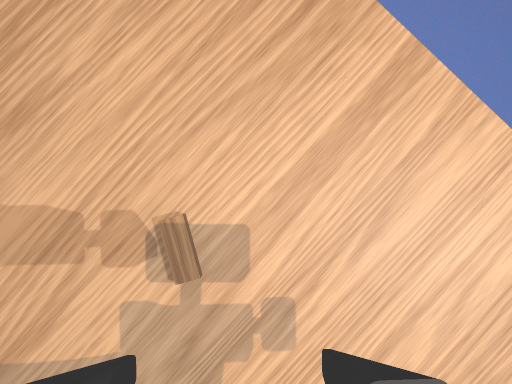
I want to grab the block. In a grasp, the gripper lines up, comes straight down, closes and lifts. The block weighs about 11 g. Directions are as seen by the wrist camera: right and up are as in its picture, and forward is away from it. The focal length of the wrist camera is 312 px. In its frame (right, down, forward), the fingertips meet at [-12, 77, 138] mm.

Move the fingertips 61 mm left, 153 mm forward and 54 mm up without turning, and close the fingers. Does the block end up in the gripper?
Yes

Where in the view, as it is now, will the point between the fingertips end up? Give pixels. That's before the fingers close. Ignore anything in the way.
[178, 216]

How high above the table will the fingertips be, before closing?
8 mm
